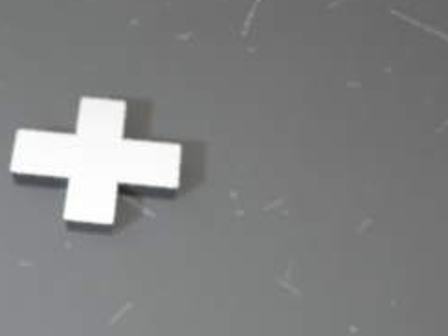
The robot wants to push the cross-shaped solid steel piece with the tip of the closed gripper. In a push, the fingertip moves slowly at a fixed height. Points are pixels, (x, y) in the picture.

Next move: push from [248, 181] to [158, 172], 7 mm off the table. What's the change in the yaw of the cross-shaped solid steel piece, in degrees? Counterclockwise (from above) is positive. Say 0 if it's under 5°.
0
